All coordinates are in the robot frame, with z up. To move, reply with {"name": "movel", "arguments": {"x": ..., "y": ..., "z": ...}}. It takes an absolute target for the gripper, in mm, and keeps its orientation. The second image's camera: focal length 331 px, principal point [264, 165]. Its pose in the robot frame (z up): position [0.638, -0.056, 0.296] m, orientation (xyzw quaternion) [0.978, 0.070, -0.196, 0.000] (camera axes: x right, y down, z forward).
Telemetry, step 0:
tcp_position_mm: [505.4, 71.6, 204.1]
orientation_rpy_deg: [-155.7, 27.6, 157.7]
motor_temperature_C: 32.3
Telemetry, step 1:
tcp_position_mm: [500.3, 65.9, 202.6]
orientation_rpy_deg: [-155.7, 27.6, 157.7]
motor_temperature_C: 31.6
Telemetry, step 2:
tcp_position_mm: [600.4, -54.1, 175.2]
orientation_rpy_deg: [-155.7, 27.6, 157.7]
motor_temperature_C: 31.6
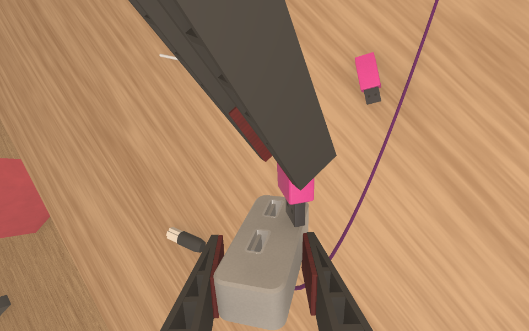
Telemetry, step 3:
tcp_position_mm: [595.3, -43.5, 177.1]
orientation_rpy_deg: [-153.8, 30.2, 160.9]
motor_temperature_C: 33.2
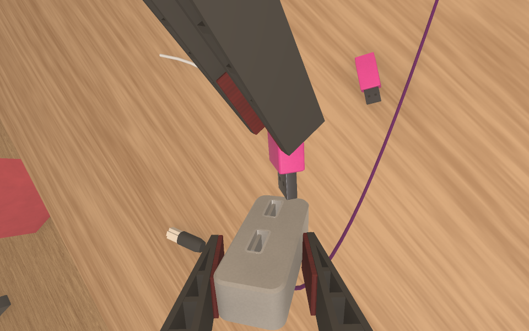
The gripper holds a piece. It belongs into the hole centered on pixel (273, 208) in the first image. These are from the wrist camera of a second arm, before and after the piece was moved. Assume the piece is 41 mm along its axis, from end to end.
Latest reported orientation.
[-153.8, 30.2, 160.9]

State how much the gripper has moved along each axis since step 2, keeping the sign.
[-5.1, 10.6, 1.9]

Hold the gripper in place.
{"name": "movel", "arguments": {"x": 595.3, "y": -43.5, "z": 177.1}}
